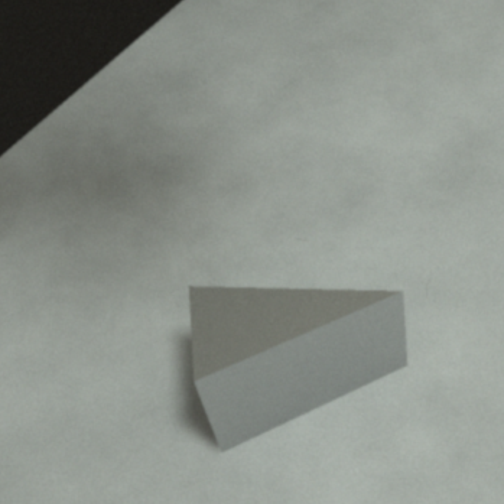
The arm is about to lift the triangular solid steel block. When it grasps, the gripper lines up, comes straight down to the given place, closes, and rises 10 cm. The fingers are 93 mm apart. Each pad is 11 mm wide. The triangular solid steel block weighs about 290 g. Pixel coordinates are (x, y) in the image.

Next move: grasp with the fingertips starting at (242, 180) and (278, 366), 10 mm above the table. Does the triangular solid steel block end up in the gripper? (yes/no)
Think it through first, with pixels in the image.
Way in: a finger hits the triangular solid steel block at (242, 321).
Answer: no
